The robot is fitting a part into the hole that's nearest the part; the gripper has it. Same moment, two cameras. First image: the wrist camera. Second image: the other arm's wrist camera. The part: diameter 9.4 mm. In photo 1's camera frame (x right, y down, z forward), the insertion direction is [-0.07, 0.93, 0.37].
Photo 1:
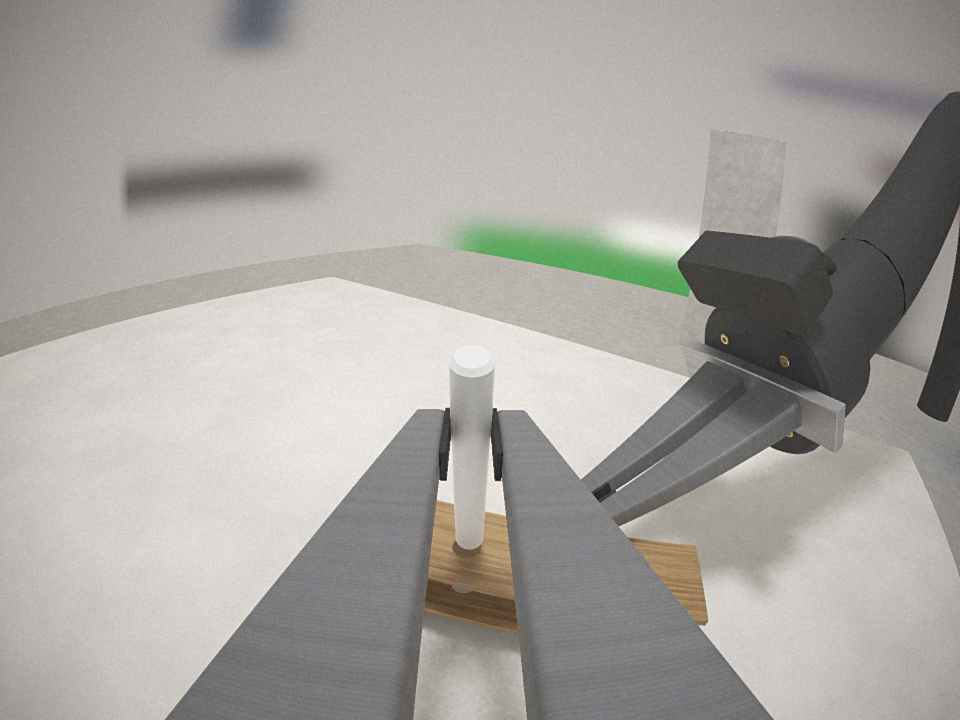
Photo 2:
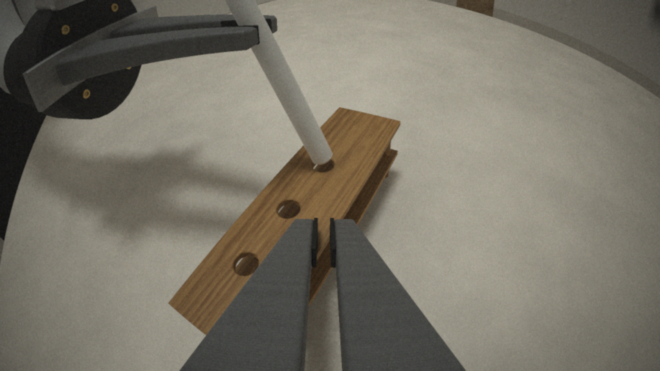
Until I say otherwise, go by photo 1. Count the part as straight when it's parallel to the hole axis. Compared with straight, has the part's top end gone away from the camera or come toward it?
Toward
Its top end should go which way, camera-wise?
Away from the camera.
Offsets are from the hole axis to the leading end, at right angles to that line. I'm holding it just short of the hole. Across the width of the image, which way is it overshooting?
To the right.
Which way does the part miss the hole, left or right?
right
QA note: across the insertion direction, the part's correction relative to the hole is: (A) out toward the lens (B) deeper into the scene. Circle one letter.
A
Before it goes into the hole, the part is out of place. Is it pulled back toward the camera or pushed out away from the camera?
Pushed out
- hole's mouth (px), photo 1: (466, 547)
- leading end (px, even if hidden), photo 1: (469, 538)
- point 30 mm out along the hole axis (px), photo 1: (471, 480)
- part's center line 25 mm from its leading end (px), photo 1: (469, 503)
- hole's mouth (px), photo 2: (323, 164)
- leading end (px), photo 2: (323, 159)
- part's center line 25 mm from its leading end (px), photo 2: (298, 111)
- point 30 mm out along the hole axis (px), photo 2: (315, 106)
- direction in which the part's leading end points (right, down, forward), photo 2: [0.39, 0.72, 0.57]
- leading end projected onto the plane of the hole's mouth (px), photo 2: (324, 165)
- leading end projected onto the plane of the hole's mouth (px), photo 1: (468, 545)
